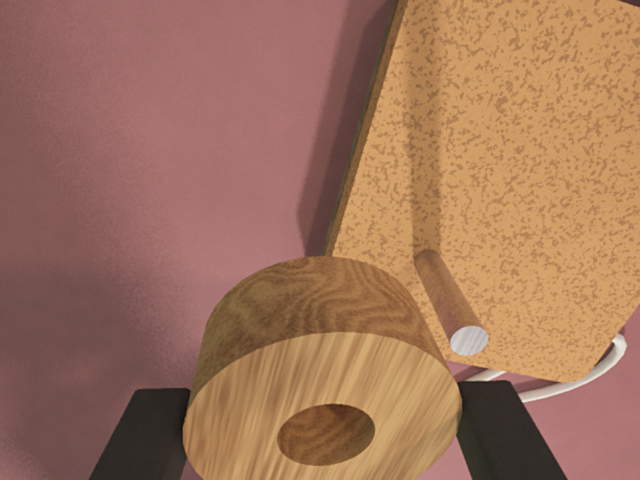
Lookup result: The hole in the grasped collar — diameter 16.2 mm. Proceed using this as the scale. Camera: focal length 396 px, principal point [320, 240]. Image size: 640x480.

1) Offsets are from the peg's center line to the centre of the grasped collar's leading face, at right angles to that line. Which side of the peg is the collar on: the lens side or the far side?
the lens side

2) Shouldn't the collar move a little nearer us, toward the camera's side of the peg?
No

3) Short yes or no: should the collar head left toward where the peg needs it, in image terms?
No

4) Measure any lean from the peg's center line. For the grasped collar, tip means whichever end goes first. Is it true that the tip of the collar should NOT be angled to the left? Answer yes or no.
yes

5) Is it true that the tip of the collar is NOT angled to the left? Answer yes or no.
no

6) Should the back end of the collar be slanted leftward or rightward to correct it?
It should be slanted leftward.

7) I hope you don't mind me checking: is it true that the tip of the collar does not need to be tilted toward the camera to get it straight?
Yes

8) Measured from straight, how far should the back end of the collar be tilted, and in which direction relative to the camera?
5°, toward the camera

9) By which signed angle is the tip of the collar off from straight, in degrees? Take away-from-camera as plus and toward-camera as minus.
-5°
